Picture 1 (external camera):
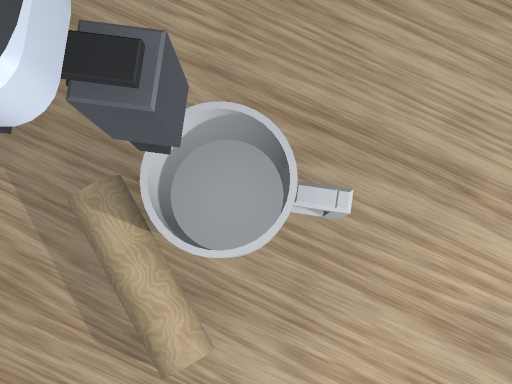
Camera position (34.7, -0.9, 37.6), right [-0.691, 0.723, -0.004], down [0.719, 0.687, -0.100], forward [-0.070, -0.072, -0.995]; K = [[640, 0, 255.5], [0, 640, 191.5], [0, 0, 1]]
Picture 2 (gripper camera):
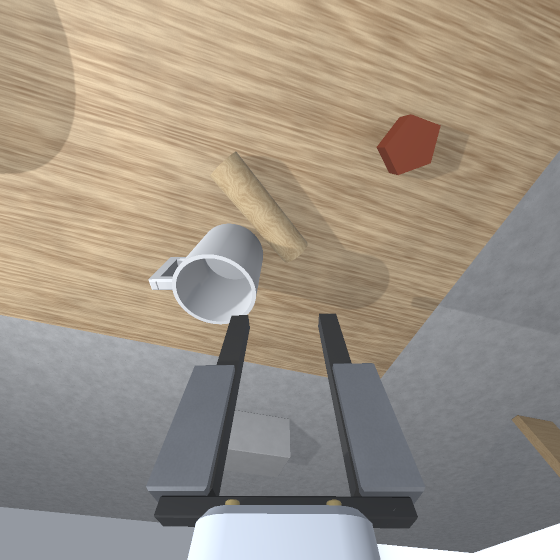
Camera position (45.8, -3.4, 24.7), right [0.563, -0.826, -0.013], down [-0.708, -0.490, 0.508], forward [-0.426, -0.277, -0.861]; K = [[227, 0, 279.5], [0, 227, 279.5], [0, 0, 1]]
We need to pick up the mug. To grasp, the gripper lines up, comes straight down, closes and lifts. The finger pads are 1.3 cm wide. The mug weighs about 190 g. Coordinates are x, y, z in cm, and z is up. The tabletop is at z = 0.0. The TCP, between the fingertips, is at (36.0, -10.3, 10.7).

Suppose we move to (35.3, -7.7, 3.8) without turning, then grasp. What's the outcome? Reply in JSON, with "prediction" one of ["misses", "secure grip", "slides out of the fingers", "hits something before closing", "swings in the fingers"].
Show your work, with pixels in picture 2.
Open fingertips: (232, 270) and (285, 269)
Their height above the table: 3.8 cm
Way in: clear.
The fingers overlap it by 4.5 cm from their tips.
Width at the pads: 0.4 cm
Once gripped, the pads press on it head-on.
Weight: about 190 g
Center of mass: (220, 267), 4.1 cm horizontally from the middle of where it's gripped
The pads can hold that.
Answer: {"prediction": "secure grip"}

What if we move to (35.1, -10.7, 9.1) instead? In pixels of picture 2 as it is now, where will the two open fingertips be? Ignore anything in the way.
(250, 316) and (312, 315)

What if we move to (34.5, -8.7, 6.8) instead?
(232, 296) and (289, 294)
